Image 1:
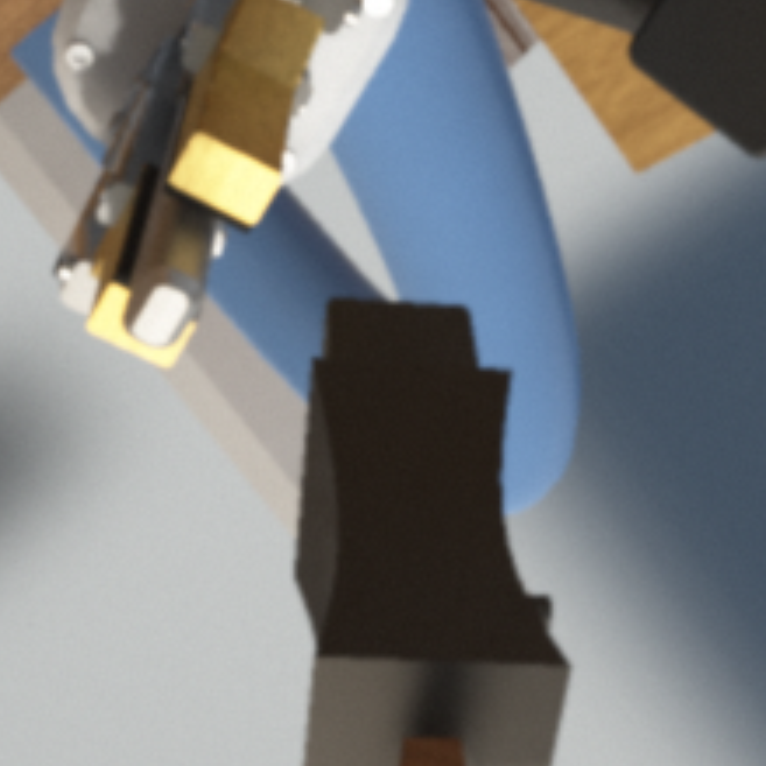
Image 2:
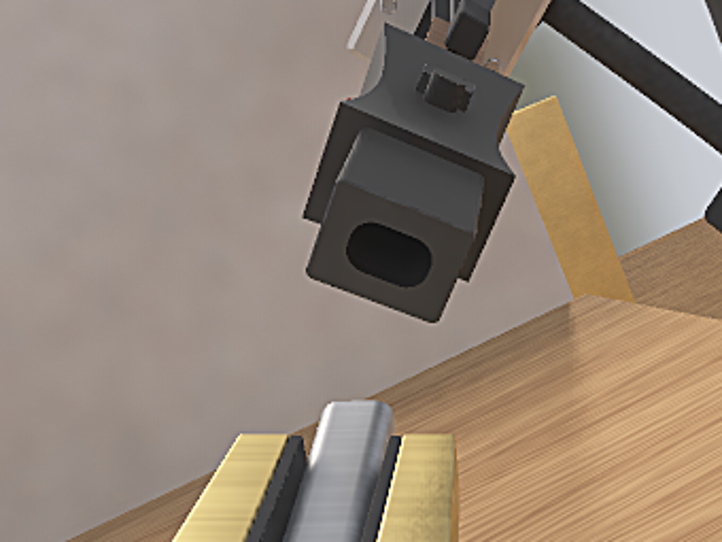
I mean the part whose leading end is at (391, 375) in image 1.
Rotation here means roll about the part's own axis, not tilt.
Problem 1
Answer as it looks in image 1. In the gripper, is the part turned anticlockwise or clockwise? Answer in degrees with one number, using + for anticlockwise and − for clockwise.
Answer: -6
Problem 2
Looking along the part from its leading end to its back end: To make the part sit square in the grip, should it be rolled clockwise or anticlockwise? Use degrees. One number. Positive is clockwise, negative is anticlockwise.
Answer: +6
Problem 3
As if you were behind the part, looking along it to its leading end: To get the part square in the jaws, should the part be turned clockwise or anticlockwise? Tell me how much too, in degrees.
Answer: anticlockwise, 6 deg
